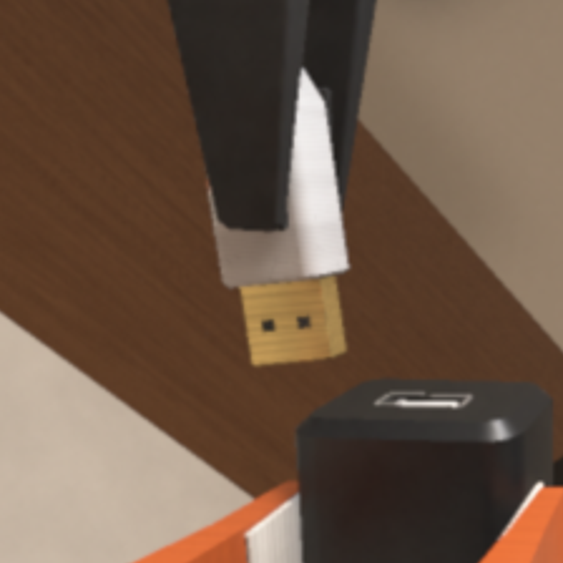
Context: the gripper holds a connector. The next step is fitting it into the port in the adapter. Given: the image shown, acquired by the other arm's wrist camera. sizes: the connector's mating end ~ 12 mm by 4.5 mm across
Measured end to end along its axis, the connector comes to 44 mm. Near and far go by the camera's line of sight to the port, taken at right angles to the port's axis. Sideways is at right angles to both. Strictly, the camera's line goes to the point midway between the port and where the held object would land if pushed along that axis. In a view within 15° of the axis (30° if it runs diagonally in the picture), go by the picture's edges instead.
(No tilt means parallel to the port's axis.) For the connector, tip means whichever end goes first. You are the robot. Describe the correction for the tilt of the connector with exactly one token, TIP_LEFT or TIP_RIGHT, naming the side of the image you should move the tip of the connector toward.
TIP_LEFT
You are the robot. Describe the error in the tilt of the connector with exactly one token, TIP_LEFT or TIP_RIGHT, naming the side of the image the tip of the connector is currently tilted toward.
TIP_RIGHT
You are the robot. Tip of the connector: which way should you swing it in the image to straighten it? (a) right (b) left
b
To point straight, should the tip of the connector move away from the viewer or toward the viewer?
away
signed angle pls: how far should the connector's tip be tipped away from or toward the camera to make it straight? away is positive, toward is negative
+5°
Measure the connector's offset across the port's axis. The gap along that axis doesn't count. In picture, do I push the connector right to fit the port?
Yes
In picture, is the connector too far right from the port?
No
